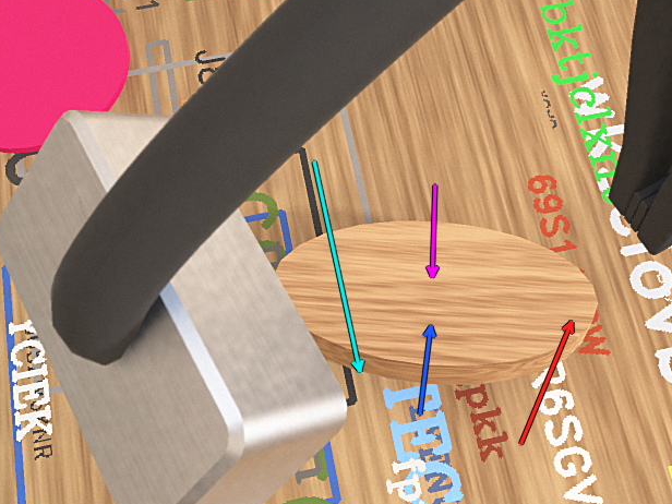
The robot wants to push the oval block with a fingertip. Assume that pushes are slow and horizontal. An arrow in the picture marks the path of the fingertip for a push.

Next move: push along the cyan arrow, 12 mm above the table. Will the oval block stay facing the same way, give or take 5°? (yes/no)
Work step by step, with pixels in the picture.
The push goes from (314, 162) to (359, 370).
In the picture, it goes mostly down.
The center of mass is at (434, 302).
The push's line passes left of the center of mass.
Pushing down, left of the center of mass, turns it counterclockwise.
Answer: no
